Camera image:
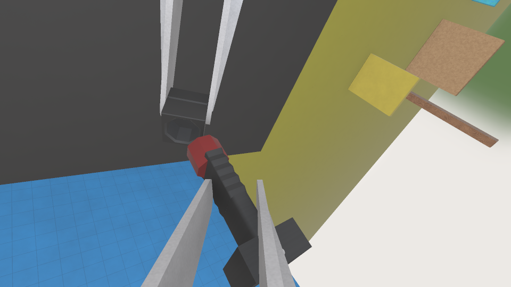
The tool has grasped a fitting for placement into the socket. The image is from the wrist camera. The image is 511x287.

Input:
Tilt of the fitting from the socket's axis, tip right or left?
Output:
Left
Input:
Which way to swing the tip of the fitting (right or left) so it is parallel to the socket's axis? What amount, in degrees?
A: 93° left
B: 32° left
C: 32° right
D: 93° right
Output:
C
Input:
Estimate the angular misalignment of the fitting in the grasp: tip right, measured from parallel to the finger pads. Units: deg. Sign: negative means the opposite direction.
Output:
-30
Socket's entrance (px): x=182, y=131
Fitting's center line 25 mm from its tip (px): x=222, y=182
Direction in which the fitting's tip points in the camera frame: [-0.50, -0.74, 0.45]
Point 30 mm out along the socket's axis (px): x=170, y=176
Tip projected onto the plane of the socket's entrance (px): x=203, y=137
